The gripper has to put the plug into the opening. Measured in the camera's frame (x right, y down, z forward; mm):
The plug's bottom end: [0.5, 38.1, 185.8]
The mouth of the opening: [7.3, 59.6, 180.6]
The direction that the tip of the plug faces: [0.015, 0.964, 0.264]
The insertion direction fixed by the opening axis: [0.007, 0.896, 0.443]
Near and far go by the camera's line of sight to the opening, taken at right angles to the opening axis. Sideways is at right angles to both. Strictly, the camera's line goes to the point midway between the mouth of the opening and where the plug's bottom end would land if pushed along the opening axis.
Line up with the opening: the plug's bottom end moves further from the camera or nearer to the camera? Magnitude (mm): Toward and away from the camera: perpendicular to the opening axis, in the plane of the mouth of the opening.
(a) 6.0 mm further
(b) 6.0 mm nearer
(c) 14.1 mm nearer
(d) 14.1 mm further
c
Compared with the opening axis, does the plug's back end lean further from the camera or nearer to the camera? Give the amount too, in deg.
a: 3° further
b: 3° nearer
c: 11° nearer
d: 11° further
d
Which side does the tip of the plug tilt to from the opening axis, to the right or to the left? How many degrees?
1° right
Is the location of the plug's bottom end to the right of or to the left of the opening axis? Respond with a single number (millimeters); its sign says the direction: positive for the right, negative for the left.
-6.9
